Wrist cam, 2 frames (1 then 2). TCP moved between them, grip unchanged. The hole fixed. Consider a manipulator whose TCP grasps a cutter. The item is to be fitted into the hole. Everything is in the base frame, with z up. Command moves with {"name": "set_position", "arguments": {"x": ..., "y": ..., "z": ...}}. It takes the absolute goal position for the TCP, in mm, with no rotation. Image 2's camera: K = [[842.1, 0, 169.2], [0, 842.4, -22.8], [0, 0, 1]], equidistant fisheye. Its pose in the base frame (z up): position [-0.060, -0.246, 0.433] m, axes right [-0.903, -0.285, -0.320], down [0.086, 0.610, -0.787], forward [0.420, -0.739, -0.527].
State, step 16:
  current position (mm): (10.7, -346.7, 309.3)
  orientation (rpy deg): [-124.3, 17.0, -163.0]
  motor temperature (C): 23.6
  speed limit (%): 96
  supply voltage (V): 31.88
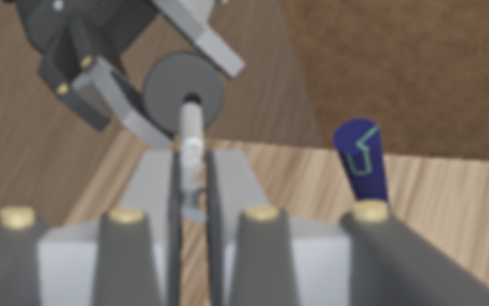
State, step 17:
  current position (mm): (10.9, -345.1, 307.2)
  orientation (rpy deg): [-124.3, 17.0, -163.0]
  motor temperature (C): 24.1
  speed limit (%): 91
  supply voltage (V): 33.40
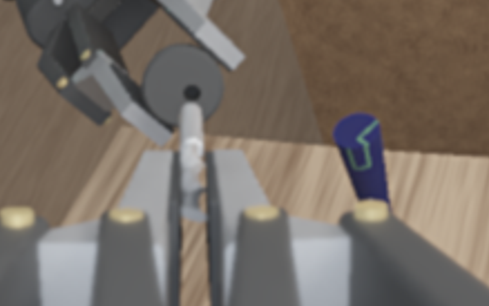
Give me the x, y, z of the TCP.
(10.9, -345.1, 307.2)
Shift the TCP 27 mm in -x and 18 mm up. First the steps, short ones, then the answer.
Now at (10.9, -345.1, 307.2)
Move by (-27.0, 0.0, 18.0)
x: 10.9 - 27.0 = -16.1
y: -345.1 + 0.0 = -345.1
z: 307.2 + 18.0 = 325.2
=> {"name": "set_position", "arguments": {"x": -16.1, "y": -345.1, "z": 325.2}}
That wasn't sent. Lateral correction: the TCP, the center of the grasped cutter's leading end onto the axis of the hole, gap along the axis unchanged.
{"name": "set_position", "arguments": {"x": 10.5, "y": -344.4, "z": 306.1}}
